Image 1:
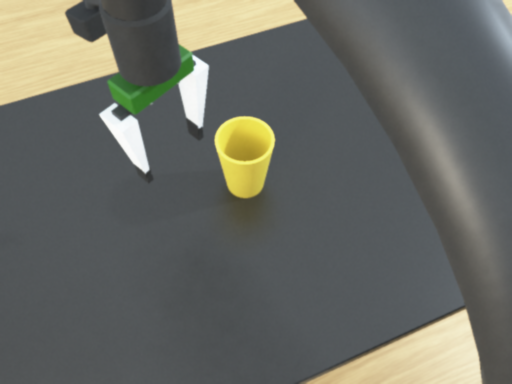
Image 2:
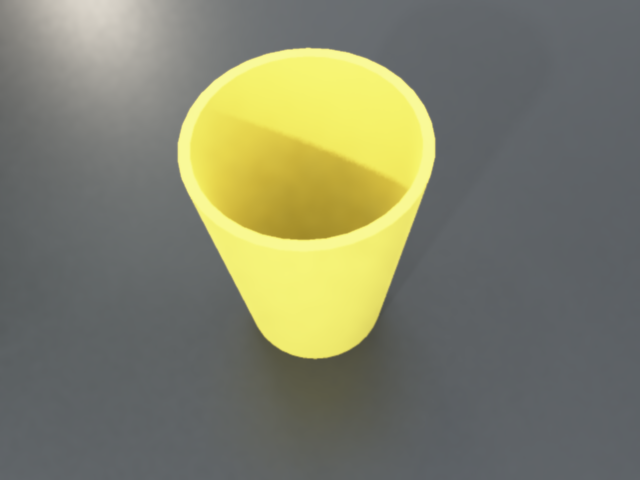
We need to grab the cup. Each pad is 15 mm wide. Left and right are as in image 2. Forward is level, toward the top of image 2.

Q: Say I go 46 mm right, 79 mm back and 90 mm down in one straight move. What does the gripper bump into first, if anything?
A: The cup
